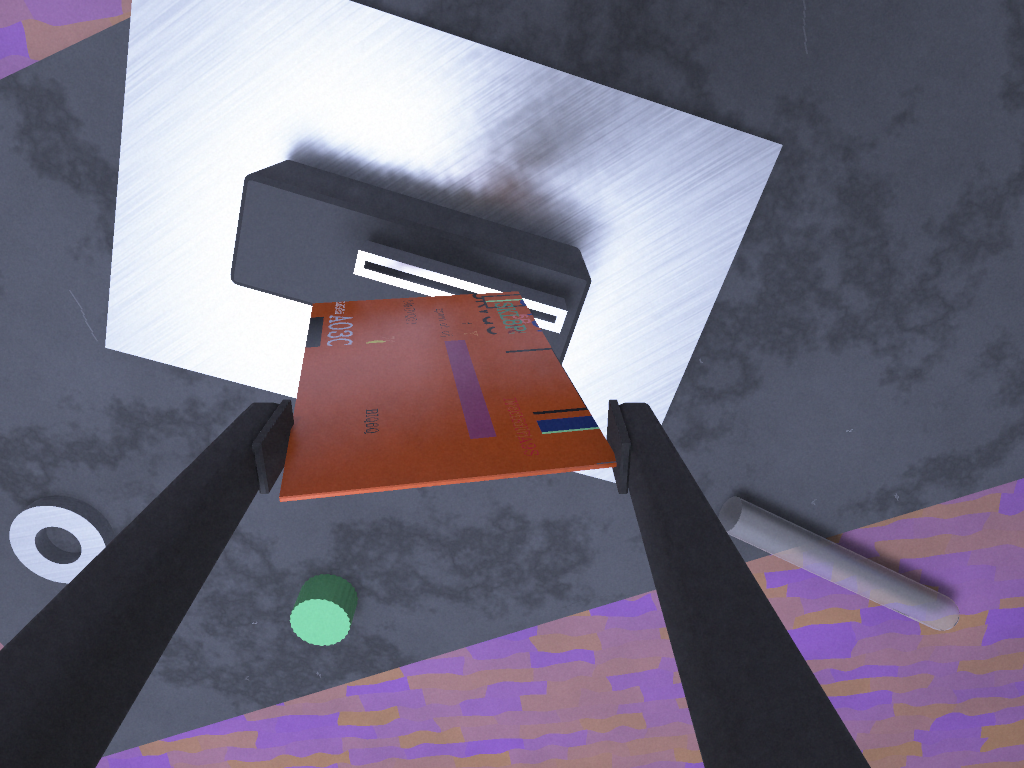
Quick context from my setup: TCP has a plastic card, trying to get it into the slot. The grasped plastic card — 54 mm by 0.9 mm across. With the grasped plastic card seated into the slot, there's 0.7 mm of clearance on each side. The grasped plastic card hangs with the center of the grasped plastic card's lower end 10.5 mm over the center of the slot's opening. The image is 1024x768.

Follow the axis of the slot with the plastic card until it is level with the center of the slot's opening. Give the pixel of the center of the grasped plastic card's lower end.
(422, 287)
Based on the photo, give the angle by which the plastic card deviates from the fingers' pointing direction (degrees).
11 degrees
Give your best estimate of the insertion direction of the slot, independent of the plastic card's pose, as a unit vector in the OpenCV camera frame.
[0.00, -0.40, 0.92]
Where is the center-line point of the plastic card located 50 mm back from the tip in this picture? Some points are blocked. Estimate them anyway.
(435, 381)
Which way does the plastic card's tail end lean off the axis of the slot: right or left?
Right
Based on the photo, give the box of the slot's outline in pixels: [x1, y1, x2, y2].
[363, 260, 556, 323]
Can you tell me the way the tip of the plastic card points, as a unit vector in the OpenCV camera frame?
[-0.19, -0.44, 0.88]
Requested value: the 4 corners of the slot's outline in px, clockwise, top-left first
(365, 260), (556, 316), (554, 323), (363, 268)
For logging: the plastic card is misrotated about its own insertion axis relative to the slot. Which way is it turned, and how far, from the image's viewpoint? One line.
counterclockwise 17 degrees
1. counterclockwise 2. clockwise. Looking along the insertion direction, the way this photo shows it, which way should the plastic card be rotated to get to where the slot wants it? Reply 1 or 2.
2
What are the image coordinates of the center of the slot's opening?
(461, 292)
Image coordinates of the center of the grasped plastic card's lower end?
(418, 298)
